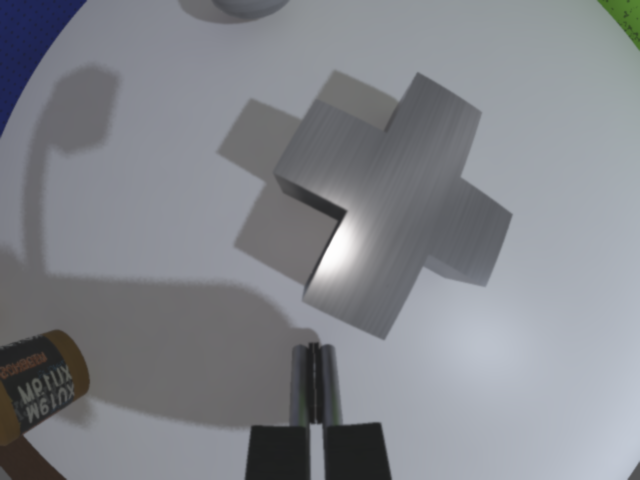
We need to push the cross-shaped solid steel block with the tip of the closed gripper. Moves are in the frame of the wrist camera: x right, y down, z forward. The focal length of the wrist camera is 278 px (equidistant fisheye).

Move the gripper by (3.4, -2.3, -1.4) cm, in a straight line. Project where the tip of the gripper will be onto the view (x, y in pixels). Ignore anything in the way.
(409, 305)

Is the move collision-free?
No
